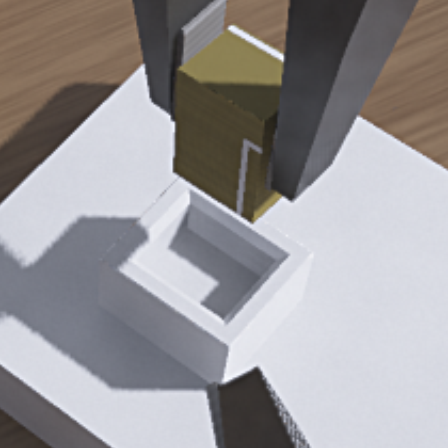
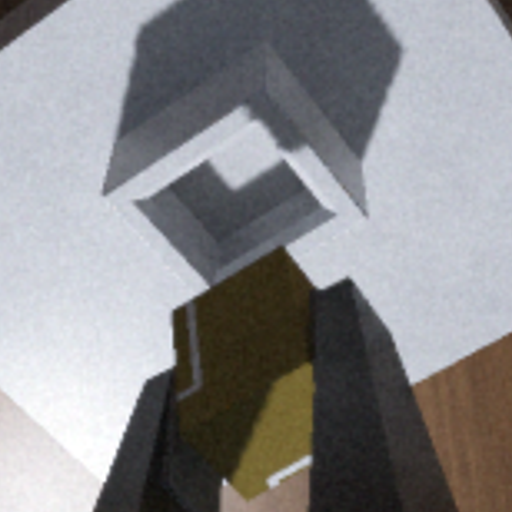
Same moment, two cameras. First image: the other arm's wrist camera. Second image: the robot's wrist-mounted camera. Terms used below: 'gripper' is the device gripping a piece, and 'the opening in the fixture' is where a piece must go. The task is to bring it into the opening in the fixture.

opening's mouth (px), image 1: (206, 255)
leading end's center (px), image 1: (238, 175)
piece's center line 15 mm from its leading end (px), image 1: (243, 124)
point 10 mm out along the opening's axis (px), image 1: (210, 230)
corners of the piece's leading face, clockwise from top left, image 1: (172, 173), (224, 128), (304, 178), (252, 225)
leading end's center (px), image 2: (254, 311)
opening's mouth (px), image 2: (235, 207)
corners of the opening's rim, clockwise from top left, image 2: (147, 203), (257, 131), (323, 212), (215, 278)
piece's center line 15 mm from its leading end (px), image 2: (264, 370)
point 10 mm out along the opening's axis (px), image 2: (234, 238)
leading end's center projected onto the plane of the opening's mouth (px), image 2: (256, 236)
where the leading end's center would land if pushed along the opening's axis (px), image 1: (228, 236)
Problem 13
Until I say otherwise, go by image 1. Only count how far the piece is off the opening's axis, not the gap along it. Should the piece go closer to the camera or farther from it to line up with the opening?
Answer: Closer
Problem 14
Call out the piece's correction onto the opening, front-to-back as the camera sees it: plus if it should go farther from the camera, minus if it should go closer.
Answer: -5.8 mm
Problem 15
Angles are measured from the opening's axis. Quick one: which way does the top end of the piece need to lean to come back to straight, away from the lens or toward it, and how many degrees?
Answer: Toward the lens, 6°
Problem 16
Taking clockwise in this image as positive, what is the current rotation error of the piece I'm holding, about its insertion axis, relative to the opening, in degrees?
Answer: +3°
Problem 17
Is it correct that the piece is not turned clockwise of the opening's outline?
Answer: No
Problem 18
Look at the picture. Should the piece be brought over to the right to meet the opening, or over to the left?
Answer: left
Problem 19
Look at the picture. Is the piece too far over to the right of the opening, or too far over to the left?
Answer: right
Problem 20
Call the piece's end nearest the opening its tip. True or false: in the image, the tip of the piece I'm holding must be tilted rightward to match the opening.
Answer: False
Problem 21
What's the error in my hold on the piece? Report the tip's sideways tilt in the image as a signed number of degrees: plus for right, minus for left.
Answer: 3°
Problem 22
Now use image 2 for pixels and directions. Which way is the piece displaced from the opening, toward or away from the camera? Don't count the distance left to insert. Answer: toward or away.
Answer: away
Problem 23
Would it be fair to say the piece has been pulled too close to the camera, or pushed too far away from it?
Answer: pushed
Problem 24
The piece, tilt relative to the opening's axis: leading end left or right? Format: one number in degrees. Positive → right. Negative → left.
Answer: -7
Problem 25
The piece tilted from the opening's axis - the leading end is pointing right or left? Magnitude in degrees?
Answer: 7 degrees left
